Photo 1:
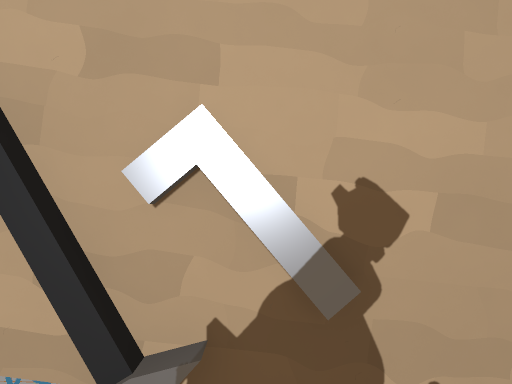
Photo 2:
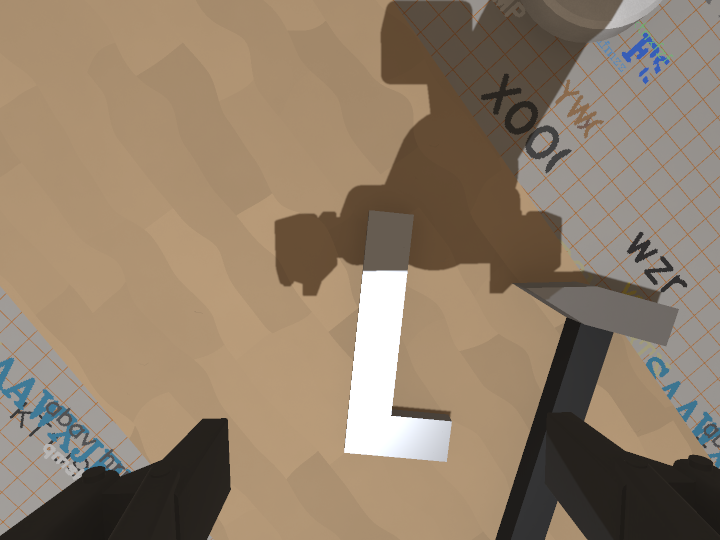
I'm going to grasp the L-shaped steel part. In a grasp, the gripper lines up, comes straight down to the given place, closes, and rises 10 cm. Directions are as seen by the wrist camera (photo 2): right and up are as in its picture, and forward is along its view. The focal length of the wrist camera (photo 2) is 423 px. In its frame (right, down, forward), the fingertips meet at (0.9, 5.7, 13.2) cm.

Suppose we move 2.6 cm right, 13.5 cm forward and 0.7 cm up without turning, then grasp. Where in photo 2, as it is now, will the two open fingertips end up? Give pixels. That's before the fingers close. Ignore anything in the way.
(336, 349) and (492, 347)

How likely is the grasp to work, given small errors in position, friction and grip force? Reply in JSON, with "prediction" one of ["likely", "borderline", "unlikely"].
{"prediction": "likely"}

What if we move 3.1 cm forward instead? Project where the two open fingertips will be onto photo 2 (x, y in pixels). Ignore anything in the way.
(254, 419) and (510, 415)

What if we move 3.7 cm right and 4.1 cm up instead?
(348, 322) and (663, 317)

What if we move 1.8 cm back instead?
(208, 484) and (575, 477)

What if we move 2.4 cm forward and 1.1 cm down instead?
(249, 456) and (517, 451)

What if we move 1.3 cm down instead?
(229, 497) and (545, 490)

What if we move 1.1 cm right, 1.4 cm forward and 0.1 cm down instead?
(275, 440) and (560, 435)

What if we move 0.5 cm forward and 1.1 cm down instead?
(234, 480) and (538, 474)
